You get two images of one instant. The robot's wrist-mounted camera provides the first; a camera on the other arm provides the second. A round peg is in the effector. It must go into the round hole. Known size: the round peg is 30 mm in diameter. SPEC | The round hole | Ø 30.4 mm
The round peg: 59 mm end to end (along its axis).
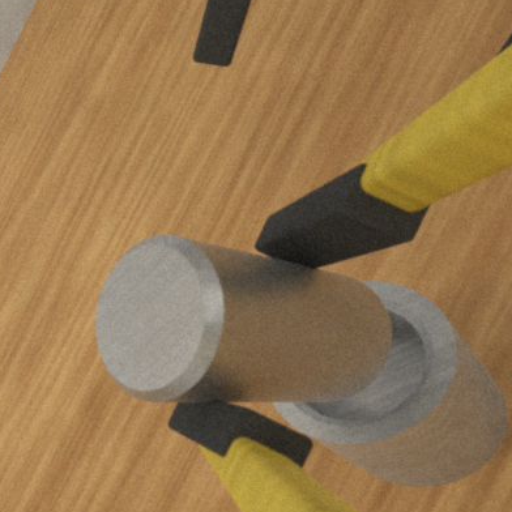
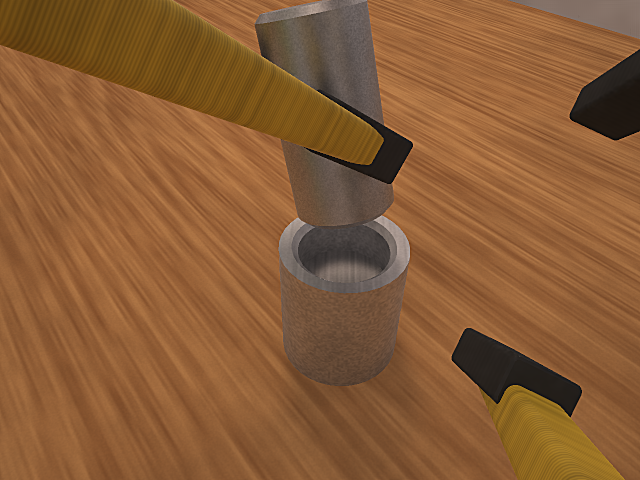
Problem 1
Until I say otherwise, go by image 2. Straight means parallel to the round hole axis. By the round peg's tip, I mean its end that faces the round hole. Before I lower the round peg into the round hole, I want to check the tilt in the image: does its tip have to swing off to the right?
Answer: No
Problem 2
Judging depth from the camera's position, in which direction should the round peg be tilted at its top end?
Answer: Toward the camera's position
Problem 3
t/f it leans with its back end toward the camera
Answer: false
